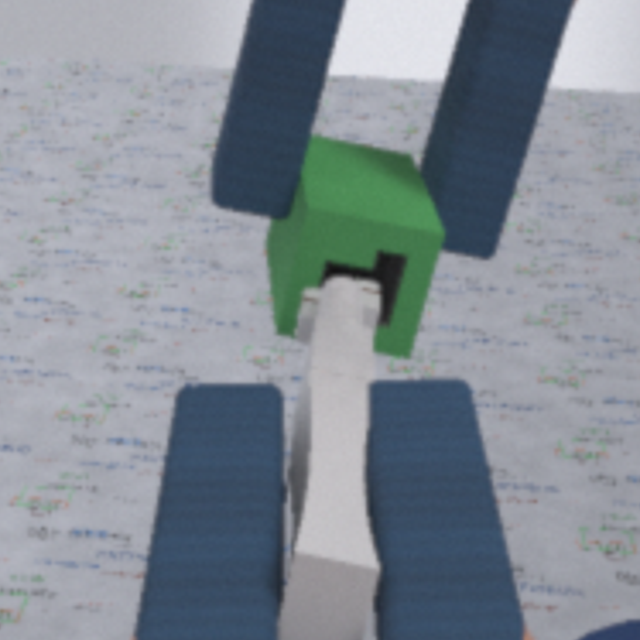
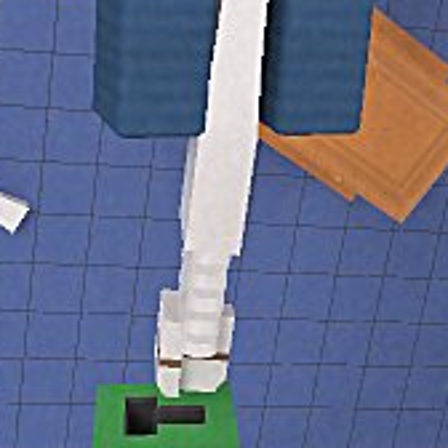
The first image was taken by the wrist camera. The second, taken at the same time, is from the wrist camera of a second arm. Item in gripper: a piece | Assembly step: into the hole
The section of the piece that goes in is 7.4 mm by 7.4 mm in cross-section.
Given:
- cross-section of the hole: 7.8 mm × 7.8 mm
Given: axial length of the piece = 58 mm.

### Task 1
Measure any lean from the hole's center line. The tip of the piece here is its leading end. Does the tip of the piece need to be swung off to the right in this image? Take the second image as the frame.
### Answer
Yes.
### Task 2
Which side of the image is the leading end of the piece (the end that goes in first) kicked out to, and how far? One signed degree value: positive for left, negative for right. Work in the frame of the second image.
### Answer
8°
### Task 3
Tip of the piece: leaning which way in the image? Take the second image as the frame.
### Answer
Left
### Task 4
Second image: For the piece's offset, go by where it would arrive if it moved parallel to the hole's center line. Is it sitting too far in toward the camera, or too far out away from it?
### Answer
Too far out away from it
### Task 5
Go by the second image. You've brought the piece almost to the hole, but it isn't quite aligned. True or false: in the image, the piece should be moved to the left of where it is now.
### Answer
True
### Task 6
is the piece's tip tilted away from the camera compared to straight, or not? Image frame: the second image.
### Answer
yes
